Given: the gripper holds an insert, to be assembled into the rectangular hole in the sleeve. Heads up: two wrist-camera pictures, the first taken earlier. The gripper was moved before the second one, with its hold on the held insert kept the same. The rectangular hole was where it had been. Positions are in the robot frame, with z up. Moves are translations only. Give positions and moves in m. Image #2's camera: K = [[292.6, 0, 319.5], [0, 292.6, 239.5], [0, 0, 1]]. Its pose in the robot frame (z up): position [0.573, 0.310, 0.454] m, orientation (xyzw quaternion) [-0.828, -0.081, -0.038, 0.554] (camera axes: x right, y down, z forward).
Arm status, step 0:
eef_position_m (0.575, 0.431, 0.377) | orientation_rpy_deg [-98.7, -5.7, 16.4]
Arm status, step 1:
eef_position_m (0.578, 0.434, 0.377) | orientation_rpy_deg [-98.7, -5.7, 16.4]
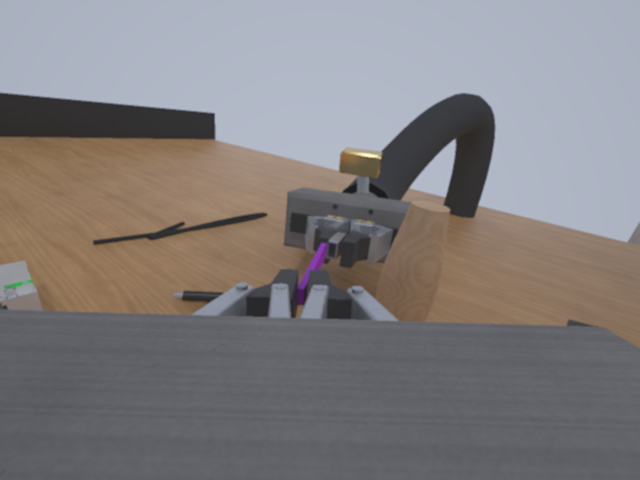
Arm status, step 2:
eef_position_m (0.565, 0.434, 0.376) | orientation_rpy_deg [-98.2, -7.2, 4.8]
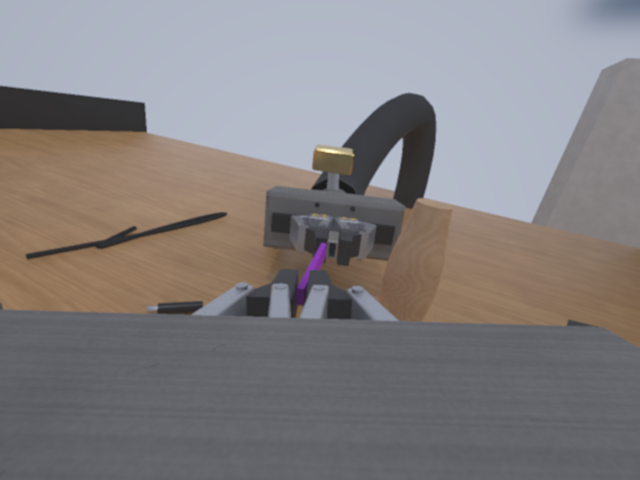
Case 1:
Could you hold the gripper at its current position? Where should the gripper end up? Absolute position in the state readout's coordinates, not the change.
(0.565, 0.434, 0.376)

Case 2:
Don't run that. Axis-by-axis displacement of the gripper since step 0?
(-0.010, 0.003, -0.001)

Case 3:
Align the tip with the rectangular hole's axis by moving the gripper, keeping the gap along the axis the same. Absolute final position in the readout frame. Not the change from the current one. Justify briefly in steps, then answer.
Now at (0.565, 0.434, 0.376)
Move by (0.006, 0.000, 0.000)
x: 0.565 + 0.006 = 0.571
y: 0.434 + 0.000 = 0.434
z: 0.376 + 0.000 = 0.376
Answer: (0.571, 0.434, 0.376)
